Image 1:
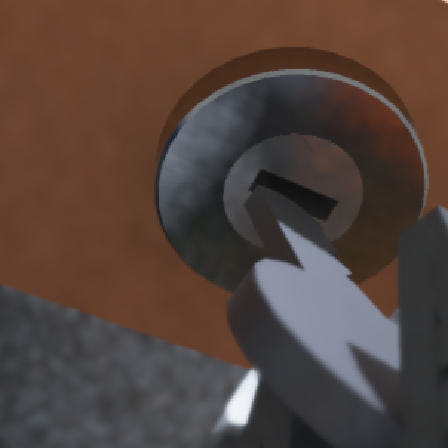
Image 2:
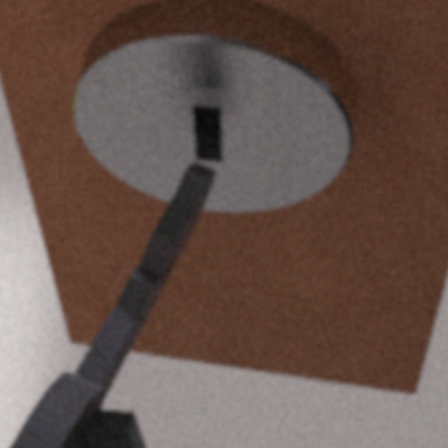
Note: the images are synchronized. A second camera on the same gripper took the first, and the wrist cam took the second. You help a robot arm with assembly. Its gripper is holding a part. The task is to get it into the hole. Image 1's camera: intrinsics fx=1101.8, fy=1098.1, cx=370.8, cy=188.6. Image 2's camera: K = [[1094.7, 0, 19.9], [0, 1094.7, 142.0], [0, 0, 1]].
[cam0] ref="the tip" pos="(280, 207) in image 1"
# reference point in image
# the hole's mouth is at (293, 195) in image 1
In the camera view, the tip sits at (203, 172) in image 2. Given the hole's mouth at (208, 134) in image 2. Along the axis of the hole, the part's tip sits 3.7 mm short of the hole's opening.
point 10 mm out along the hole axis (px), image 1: (301, 247)
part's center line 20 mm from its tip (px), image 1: (323, 281)
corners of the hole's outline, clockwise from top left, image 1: (260, 168), (338, 200), (325, 221), (247, 190)
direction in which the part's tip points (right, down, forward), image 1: [-0.26, -0.30, 0.92]
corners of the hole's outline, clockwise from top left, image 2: (192, 104), (221, 106), (223, 162), (195, 159)
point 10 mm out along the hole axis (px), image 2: (193, 212)
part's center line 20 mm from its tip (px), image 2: (121, 328)
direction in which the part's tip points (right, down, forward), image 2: [0.48, -0.73, 0.49]
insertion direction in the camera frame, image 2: [0.24, -0.78, 0.57]
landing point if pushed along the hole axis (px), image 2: (208, 144)
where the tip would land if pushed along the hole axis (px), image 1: (278, 189)

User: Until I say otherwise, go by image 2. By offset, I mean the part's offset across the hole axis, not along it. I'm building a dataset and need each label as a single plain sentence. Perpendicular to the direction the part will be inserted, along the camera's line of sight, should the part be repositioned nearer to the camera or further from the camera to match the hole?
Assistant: It should be repositioned nearer to the camera.

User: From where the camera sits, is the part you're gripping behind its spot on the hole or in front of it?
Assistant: Behind

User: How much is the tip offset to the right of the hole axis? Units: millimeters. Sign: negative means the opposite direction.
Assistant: +0.3

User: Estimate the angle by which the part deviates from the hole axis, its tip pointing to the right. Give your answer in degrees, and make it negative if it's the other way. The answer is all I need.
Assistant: +14.5

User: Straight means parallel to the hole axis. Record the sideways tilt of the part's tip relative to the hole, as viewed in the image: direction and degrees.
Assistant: Right, 14.5°

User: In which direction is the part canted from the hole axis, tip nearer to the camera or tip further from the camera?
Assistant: nearer

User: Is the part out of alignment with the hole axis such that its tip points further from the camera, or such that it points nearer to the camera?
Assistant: nearer

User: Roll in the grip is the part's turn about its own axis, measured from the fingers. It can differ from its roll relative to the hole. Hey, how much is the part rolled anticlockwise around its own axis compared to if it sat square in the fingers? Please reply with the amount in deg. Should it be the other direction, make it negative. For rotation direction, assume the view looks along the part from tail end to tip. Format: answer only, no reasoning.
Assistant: +1.0

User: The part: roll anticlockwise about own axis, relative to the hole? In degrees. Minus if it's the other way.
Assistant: -10.0

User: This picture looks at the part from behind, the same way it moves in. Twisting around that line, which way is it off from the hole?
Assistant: Clockwise.
